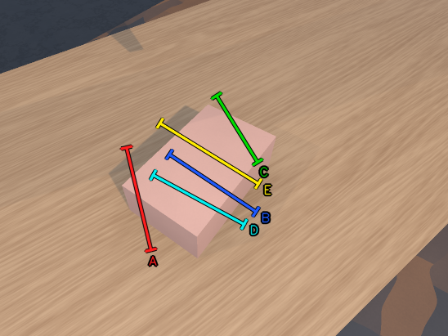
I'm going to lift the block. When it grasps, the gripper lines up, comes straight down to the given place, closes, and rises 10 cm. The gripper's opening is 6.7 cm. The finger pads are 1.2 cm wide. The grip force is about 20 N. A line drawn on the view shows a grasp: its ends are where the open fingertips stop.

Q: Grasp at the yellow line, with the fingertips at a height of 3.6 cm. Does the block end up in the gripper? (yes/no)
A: no
